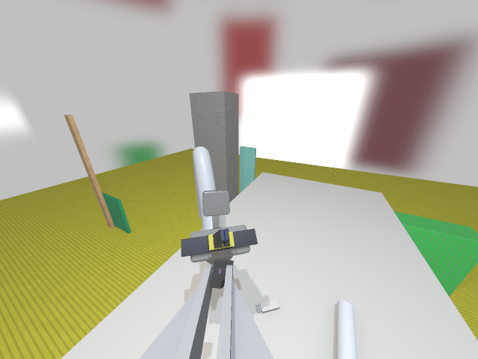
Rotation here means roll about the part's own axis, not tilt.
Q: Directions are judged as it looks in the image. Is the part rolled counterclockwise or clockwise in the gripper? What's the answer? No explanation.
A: clockwise

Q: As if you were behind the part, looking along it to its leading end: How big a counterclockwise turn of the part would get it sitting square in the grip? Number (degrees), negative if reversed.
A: 7
